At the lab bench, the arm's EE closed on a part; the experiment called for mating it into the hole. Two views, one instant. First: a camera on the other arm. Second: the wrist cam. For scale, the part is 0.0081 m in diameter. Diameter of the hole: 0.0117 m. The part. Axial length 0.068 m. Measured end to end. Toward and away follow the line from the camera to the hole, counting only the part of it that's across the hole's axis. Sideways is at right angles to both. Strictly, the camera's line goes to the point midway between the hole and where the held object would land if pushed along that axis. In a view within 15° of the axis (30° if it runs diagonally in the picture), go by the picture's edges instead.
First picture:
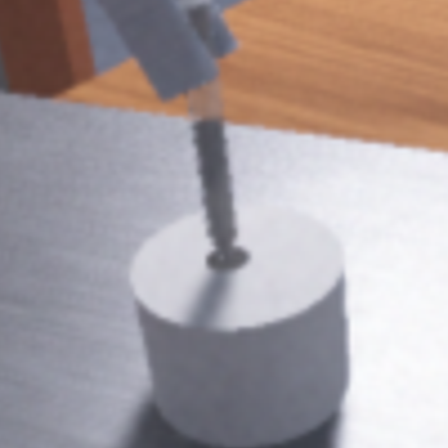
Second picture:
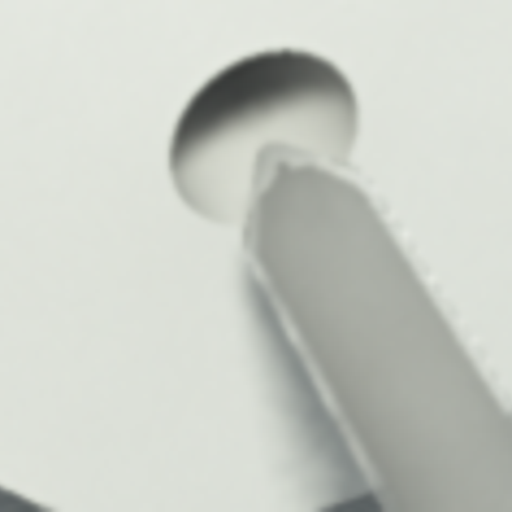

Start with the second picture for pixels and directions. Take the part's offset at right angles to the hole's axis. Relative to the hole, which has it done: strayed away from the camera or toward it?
away

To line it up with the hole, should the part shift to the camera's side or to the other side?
the camera's side
